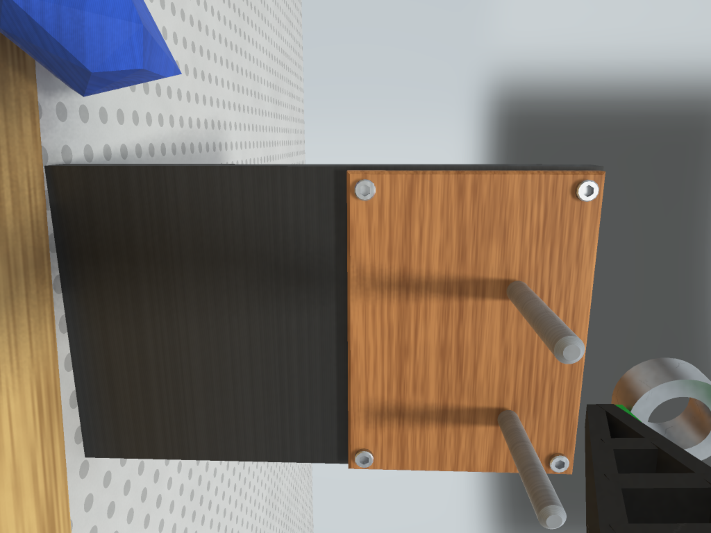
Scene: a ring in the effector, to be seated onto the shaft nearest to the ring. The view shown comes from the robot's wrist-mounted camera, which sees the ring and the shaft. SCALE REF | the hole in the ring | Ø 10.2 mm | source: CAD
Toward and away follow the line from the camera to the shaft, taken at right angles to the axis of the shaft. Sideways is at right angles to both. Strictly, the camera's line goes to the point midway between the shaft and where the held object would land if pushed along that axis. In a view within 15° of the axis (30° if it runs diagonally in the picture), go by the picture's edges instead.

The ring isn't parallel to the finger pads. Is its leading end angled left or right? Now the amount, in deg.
7 degrees right
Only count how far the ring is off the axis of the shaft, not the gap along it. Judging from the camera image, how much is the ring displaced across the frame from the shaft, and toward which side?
6.0 mm toward the right
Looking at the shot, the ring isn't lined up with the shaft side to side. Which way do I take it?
Left
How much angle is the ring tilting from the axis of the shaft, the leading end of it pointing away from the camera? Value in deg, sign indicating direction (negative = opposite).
0
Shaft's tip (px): [571, 352]
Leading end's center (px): [659, 398]
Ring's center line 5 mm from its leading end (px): [671, 414]
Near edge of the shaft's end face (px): [566, 347]
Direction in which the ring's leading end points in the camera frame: [0.10, -0.30, 0.95]
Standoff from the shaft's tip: 22.3 mm
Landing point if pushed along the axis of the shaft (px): [607, 349]
